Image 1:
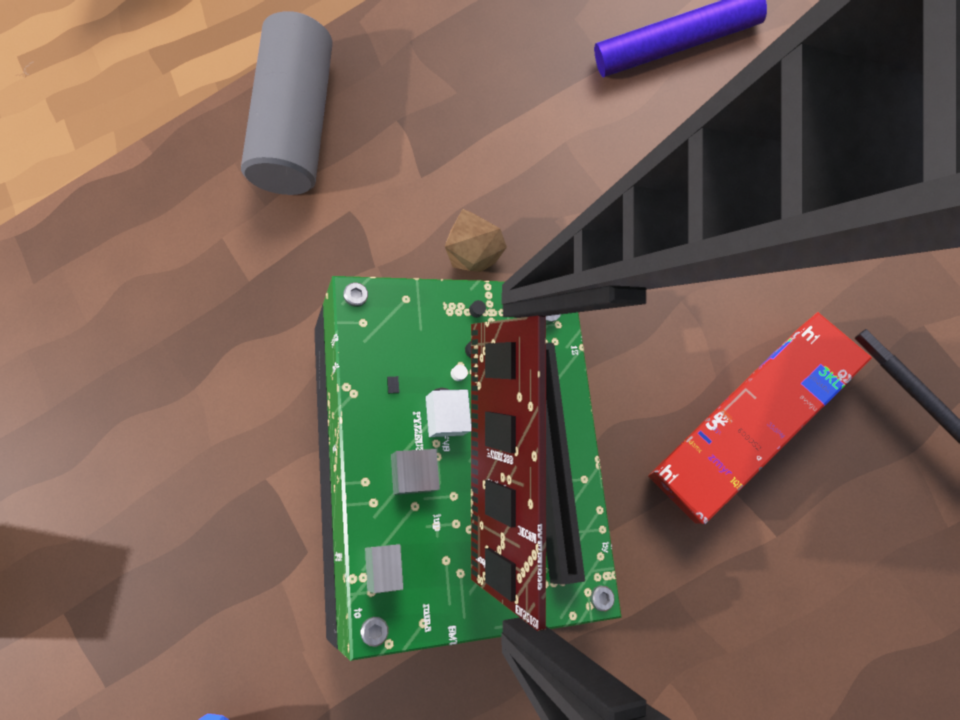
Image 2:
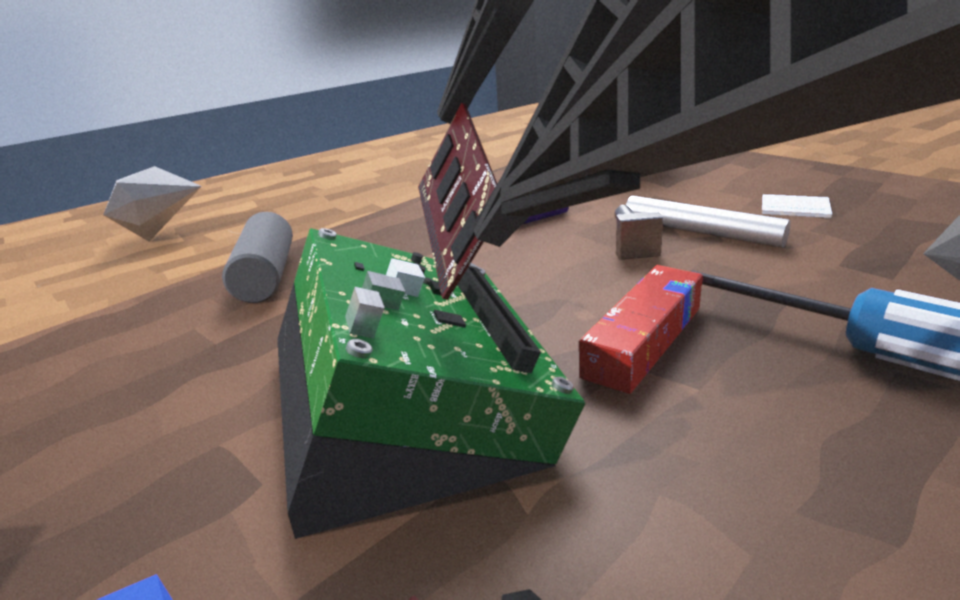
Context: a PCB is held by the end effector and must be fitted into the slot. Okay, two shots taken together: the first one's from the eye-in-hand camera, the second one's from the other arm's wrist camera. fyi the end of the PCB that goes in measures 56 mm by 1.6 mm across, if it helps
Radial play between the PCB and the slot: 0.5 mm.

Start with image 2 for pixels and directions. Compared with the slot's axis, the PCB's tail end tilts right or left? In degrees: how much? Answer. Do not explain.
10° right
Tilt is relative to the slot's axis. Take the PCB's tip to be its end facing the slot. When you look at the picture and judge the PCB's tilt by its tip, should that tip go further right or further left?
The tip should go further right.
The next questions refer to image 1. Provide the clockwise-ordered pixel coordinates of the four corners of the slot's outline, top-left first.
(539, 349), (548, 349), (577, 574), (568, 575)
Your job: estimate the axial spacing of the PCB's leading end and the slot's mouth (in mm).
14.6
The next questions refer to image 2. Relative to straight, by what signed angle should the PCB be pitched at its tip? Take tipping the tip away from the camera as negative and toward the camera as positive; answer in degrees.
+13°
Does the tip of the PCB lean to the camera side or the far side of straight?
It leans to the far side, by 13°.
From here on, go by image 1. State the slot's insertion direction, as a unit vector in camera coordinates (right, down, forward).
[-0.32, 0.27, 0.91]
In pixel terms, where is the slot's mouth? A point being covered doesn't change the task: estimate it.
(558, 457)
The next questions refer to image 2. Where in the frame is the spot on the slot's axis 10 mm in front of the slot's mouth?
(508, 273)
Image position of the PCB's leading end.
(430, 237)
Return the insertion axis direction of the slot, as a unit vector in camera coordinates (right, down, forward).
[-0.35, 0.88, 0.32]
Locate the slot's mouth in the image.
(496, 302)
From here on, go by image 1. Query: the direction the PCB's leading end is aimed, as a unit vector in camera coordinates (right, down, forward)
[-0.40, 0.00, 0.92]
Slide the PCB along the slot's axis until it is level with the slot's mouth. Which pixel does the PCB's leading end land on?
(454, 460)
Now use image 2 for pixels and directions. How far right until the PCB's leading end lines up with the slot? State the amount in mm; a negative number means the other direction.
25.4
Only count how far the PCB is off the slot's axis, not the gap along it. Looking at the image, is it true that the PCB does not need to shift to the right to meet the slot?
No
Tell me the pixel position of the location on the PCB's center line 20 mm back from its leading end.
(462, 181)
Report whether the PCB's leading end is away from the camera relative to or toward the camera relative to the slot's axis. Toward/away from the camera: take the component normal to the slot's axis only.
toward
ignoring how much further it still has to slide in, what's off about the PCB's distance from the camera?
it's too close
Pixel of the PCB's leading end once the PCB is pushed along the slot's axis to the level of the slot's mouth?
(415, 282)
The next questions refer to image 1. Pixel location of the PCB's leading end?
(474, 451)
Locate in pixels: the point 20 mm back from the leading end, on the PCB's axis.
(514, 464)
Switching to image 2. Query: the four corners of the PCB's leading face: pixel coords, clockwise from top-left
(417, 188), (422, 189), (447, 299), (441, 297)
